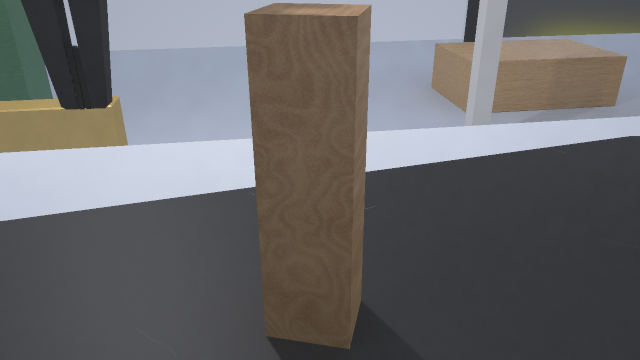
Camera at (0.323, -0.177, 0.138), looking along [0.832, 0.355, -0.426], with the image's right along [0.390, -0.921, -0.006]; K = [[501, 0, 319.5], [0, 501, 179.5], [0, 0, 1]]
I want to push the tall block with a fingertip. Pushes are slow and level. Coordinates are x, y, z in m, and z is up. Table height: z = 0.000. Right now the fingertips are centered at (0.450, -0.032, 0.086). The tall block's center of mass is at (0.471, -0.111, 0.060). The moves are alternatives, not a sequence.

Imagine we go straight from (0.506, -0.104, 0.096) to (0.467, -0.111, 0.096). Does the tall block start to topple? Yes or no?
Yes

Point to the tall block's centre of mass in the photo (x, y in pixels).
(313, 185)

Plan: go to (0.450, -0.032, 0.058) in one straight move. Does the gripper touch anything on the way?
No

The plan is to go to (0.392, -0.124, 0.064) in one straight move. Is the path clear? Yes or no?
Yes
